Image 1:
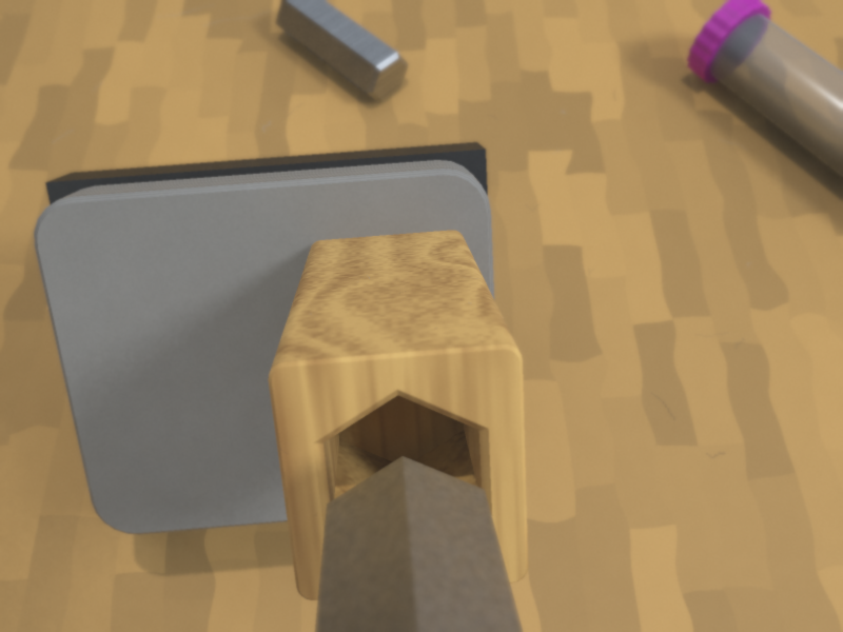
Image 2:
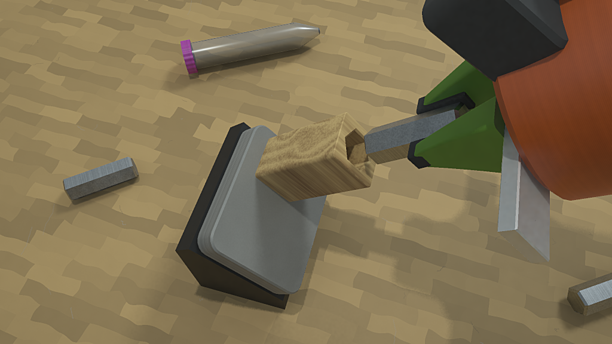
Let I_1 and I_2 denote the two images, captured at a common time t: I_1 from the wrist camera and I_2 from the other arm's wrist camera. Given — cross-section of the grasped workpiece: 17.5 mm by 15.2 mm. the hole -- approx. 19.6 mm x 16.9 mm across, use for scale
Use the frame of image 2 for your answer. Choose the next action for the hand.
It's lined up and straight, so slide it straight in.
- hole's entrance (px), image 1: [404, 480]
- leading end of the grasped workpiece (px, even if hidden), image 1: [408, 528]
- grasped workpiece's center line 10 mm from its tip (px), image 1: [414, 595]
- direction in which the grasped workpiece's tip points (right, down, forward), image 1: [-0.06, -0.30, 0.95]
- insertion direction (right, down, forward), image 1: [-0.05, -0.30, 0.95]
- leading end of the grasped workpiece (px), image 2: [373, 146]
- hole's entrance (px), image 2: [358, 149]
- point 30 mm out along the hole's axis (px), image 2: [412, 135]
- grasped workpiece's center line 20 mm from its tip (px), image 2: [409, 137]
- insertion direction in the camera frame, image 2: [-0.71, 0.17, 0.69]
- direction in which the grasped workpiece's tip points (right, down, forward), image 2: [-0.71, 0.18, 0.68]
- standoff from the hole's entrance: 8.4 mm
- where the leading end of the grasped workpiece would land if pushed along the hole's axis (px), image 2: [359, 150]
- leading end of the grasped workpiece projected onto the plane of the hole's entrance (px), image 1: [405, 485]
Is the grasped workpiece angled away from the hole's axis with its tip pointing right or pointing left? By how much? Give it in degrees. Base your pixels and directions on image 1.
0 degrees
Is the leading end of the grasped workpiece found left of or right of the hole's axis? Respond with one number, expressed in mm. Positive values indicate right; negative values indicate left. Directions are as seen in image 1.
0.0
